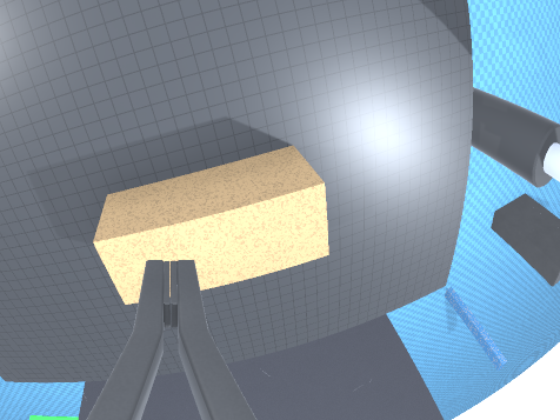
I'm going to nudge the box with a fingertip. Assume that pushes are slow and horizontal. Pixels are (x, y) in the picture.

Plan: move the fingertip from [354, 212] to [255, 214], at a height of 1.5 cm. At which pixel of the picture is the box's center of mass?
[213, 225]

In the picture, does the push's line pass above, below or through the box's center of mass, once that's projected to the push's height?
Through it

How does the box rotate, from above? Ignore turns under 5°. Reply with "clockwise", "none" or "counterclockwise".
none
